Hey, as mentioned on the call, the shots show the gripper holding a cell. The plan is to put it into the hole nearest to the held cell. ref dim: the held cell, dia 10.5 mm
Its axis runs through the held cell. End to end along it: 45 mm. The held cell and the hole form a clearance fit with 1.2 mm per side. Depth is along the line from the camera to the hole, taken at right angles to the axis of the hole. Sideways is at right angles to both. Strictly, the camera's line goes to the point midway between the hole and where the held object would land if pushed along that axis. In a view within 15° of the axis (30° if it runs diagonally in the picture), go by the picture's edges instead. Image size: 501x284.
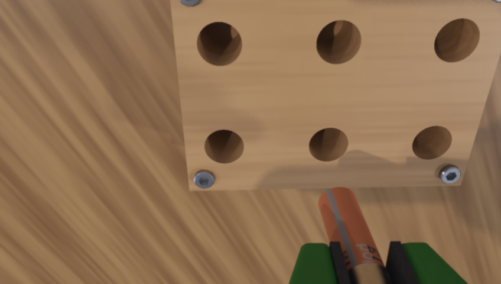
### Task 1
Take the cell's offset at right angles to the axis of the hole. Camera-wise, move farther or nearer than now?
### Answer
Nearer

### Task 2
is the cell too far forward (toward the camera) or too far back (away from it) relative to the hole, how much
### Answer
too far back, 2.2 mm

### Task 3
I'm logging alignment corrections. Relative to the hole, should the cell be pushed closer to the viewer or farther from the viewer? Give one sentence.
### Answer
It should be pushed closer to the viewer.

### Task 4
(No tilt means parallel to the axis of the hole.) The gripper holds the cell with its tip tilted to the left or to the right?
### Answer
The tip is tilted to the left.

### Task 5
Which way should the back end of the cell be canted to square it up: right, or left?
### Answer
It should be canted left.

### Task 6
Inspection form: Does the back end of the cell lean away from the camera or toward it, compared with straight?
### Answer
The back end leans 3° away from the camera.

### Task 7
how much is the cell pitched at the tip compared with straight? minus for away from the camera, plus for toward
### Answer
+3°

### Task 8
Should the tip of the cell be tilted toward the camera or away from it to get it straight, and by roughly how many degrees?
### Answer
Away from the camera, 3°

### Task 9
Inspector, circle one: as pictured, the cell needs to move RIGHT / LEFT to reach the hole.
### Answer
Right
